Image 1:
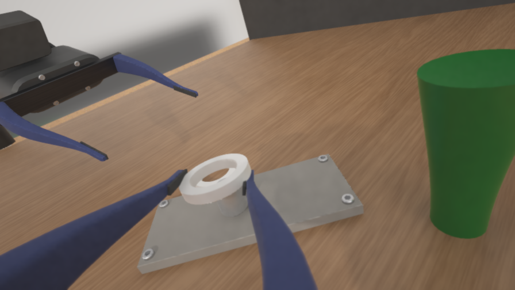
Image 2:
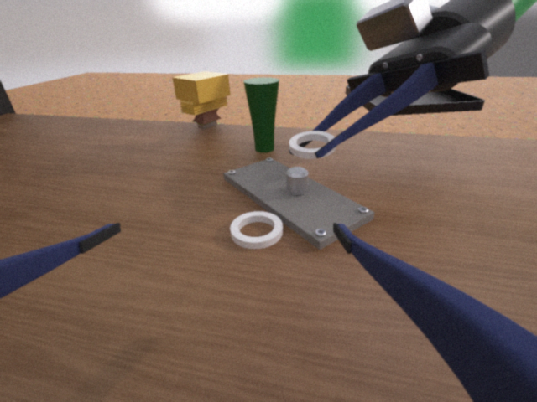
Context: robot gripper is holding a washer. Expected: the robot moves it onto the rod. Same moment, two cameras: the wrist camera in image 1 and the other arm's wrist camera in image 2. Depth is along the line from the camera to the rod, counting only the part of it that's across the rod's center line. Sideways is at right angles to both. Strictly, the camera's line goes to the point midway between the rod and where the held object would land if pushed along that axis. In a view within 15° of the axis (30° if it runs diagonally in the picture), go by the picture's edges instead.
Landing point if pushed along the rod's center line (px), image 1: (226, 202)
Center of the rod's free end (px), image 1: (225, 184)
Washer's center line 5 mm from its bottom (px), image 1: (213, 173)
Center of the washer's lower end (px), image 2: (312, 147)
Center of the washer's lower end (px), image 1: (217, 181)

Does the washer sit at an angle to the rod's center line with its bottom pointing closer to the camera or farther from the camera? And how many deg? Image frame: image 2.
Farther, 6°

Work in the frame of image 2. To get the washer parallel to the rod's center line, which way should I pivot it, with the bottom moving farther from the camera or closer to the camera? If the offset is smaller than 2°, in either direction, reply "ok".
Closer

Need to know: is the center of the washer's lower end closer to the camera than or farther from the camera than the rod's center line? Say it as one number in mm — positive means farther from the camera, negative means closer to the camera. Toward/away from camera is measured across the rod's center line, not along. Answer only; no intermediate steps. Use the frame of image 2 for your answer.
11

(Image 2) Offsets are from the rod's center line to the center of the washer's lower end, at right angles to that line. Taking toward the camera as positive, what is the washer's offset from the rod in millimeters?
-11 mm
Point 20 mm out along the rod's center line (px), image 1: (213, 155)
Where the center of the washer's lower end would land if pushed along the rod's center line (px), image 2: (312, 164)
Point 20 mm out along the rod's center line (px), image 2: (297, 145)

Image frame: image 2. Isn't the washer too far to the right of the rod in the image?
Yes

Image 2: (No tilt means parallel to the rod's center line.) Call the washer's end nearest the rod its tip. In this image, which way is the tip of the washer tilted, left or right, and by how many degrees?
Right, 3 degrees

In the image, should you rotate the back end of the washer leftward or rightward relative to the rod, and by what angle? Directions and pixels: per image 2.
Rightward, 3°
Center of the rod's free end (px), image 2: (297, 170)
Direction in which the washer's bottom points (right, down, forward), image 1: [0.31, 0.87, 0.38]
